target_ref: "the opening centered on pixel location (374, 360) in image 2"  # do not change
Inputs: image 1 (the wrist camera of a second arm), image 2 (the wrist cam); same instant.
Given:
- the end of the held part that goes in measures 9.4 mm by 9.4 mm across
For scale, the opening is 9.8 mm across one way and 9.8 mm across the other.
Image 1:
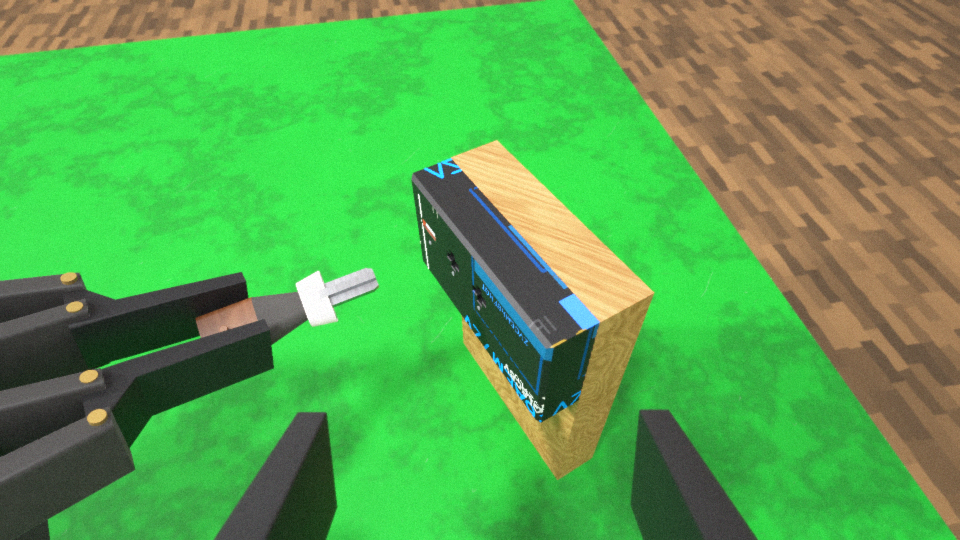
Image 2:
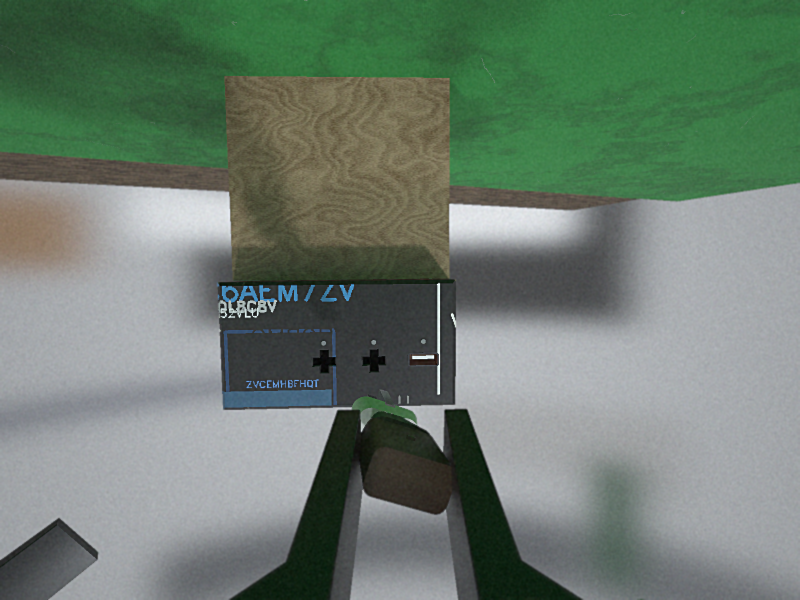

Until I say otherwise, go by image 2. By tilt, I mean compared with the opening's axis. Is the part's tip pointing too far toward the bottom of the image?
Yes
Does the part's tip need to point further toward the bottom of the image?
No
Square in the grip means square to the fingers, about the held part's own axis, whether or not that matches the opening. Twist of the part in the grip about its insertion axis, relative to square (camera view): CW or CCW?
CW
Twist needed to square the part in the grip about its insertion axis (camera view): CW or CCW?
CCW
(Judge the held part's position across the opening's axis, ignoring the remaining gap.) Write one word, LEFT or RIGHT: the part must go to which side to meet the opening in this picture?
LEFT
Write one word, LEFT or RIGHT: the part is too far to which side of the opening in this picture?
RIGHT
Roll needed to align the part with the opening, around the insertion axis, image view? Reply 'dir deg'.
ccw 20
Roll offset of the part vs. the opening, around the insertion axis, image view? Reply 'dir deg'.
cw 20
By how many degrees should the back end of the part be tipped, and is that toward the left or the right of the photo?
6°, toward the left.
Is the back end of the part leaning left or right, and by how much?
Right, 6°
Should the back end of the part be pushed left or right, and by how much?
Left, 6°
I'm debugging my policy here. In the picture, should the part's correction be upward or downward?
Upward
